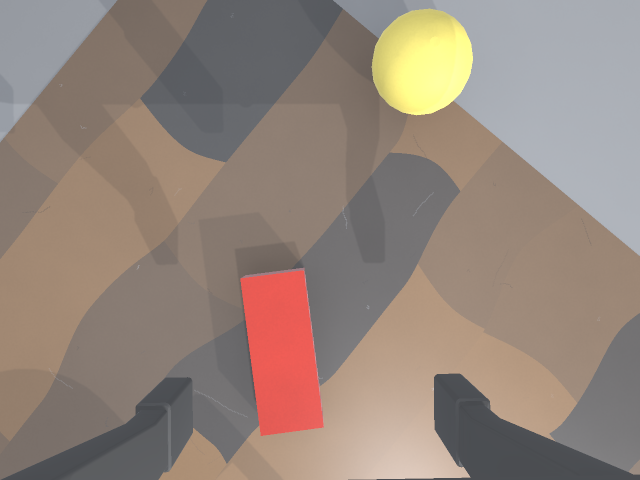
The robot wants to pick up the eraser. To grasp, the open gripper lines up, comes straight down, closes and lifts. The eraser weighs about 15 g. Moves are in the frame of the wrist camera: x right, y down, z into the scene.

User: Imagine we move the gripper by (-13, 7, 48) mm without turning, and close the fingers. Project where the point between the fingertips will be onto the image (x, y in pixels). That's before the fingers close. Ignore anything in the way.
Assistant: (283, 374)

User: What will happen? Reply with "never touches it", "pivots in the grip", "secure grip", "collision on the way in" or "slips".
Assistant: secure grip

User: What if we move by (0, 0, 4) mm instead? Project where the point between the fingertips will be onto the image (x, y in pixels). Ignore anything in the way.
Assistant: (314, 398)

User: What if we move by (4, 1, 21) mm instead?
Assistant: (325, 383)

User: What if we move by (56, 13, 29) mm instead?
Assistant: (474, 409)

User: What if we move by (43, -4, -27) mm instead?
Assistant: (507, 433)

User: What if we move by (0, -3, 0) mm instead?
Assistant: (314, 394)
